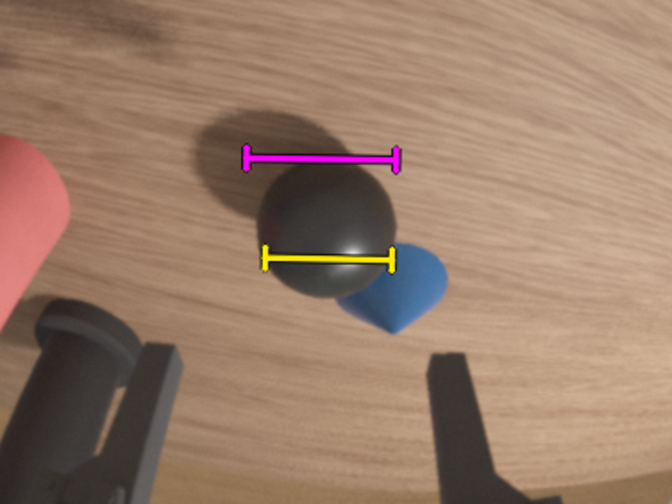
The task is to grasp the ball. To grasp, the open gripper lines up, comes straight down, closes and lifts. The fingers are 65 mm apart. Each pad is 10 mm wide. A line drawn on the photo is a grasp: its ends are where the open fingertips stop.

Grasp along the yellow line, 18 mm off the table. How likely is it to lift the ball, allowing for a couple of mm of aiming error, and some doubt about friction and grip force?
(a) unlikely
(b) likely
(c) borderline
a
